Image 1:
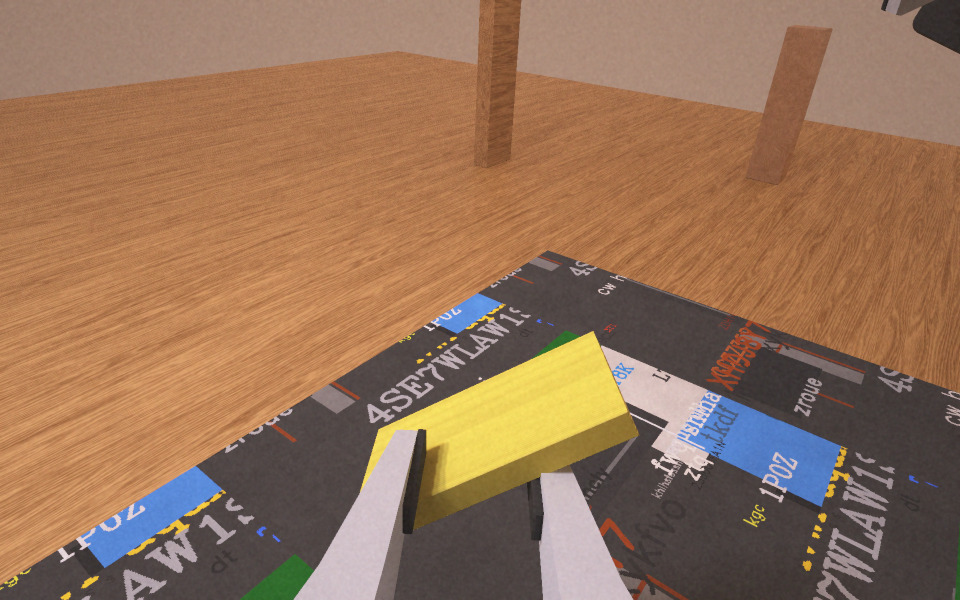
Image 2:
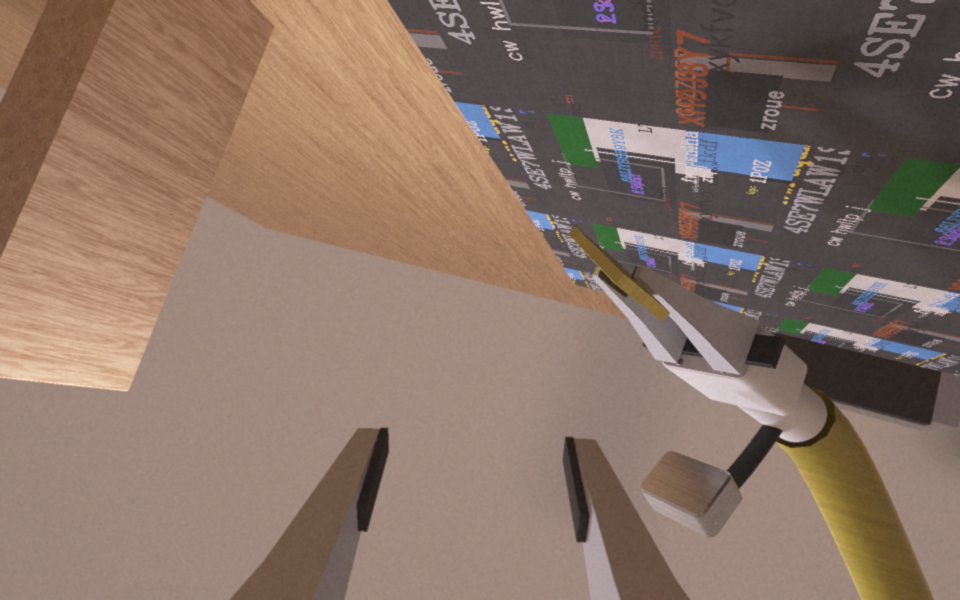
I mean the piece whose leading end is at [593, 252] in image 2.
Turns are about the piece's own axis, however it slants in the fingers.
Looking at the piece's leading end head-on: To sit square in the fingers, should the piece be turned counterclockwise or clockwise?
counterclockwise
